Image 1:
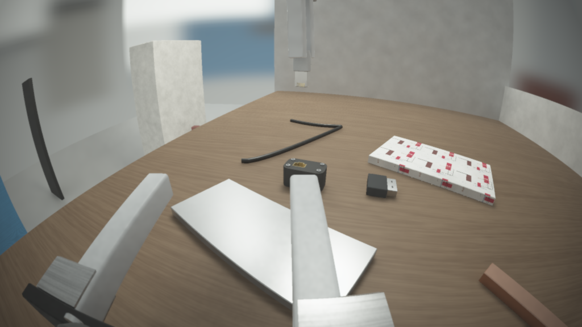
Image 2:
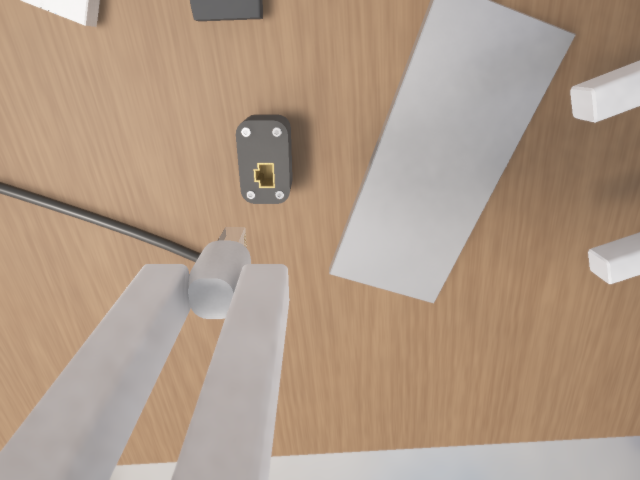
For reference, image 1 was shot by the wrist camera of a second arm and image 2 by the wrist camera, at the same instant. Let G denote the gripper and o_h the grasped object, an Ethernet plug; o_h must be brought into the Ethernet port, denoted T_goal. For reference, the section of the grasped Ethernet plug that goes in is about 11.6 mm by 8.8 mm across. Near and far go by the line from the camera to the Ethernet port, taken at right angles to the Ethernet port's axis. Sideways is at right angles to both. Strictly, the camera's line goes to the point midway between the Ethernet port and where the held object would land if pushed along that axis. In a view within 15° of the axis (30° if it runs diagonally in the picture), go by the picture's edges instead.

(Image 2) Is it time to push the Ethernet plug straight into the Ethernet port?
Yes. It's lined up and straight, so slide it straight in.
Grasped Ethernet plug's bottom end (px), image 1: (301, 86)
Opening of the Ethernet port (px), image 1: (299, 164)
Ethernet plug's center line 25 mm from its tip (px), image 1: (302, 60)
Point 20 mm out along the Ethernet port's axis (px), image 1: (300, 147)
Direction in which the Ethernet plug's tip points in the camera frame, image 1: [-0.01, 0.91, 0.42]
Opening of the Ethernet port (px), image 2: (266, 175)
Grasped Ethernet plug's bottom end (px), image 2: (236, 242)
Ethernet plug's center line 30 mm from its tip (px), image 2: (216, 289)
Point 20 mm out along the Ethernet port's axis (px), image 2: (261, 187)
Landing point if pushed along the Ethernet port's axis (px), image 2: (266, 175)
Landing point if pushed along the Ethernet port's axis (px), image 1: (299, 164)
